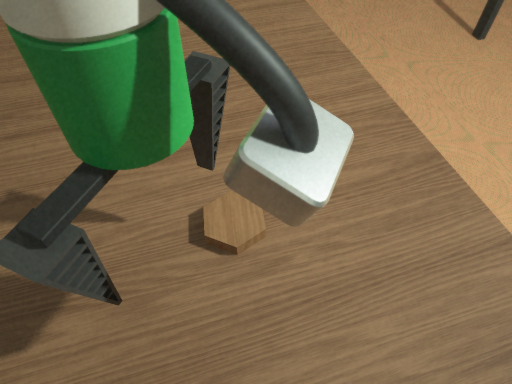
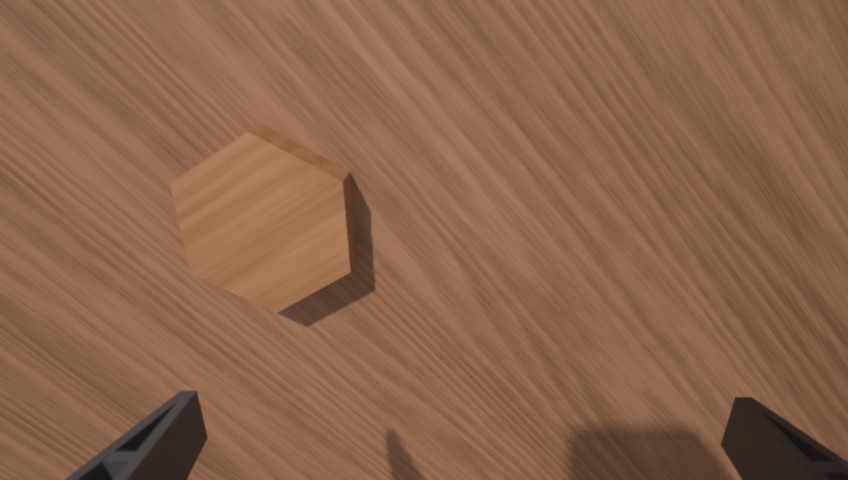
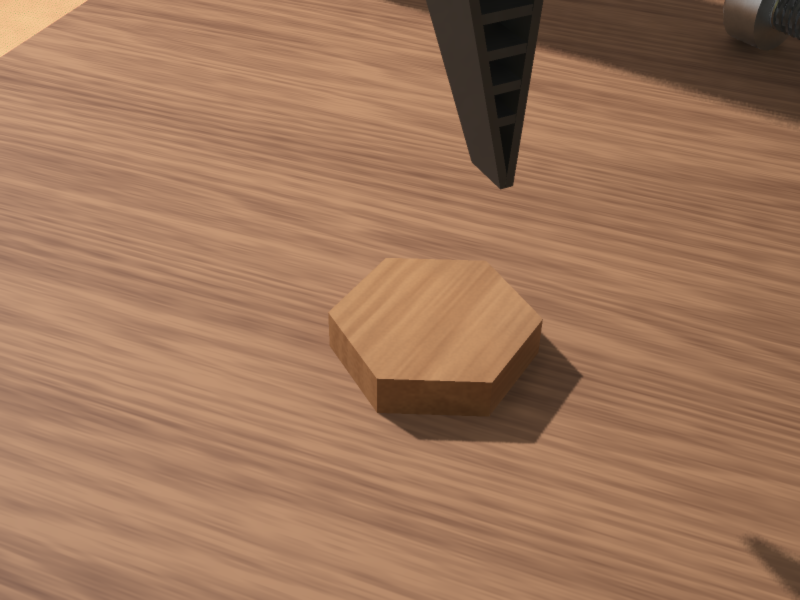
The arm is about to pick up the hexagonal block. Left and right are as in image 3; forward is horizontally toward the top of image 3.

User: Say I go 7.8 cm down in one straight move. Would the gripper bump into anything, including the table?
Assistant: Yes.
